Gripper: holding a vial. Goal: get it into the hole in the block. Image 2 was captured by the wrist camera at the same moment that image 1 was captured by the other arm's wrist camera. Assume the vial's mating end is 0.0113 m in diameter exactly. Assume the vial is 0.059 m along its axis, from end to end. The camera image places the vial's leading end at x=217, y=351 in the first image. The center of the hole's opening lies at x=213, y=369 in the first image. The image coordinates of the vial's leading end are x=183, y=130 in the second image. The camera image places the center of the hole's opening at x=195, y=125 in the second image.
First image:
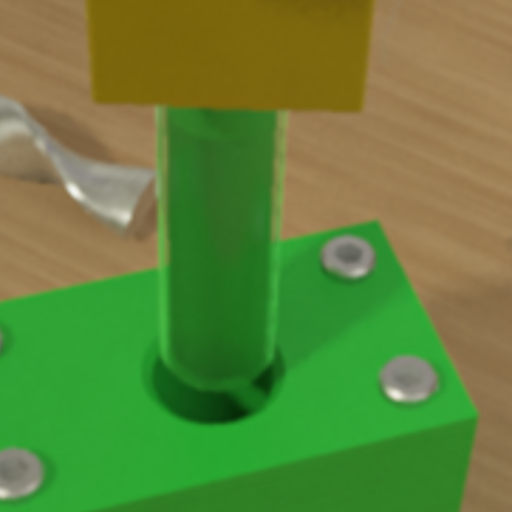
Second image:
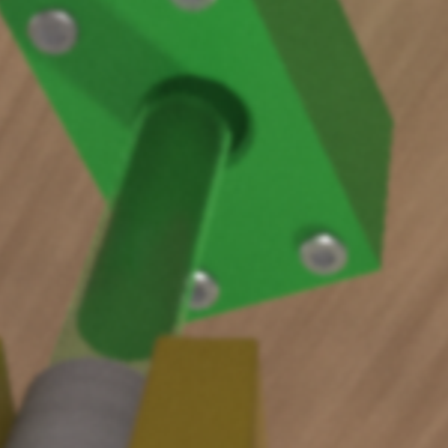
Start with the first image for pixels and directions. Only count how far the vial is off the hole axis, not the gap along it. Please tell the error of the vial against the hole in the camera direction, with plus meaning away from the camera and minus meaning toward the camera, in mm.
+1.1 mm
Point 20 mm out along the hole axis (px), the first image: x=215, y=229
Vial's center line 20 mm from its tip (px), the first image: x=219, y=209
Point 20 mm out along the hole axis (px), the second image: x=163, y=233
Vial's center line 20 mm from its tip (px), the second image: x=150, y=240
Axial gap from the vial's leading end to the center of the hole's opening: 1.5 mm
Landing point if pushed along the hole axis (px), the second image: x=186, y=122
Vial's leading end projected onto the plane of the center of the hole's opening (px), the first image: x=217, y=361
